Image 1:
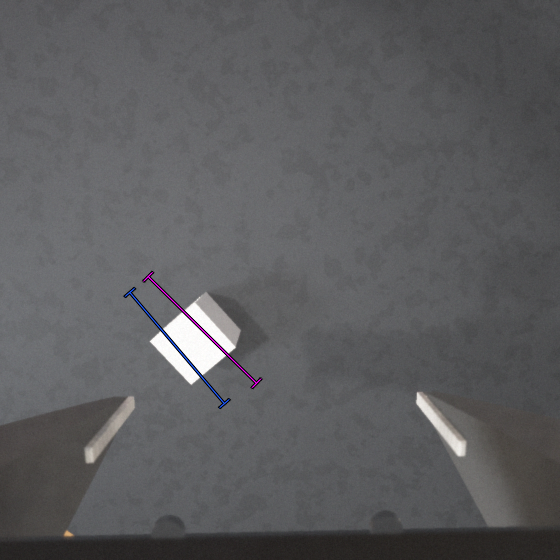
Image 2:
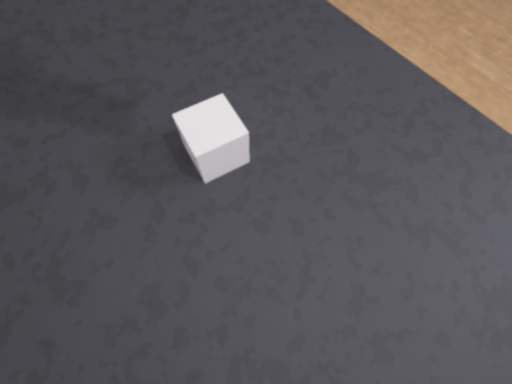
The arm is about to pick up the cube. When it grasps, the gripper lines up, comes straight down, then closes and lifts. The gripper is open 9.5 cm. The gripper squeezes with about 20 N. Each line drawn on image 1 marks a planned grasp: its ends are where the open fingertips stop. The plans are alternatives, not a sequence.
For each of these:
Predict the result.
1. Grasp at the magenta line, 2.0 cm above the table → It's held firmly, and lifts cleanly.
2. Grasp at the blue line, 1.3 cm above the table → It's held firmly, and lifts cleanly.
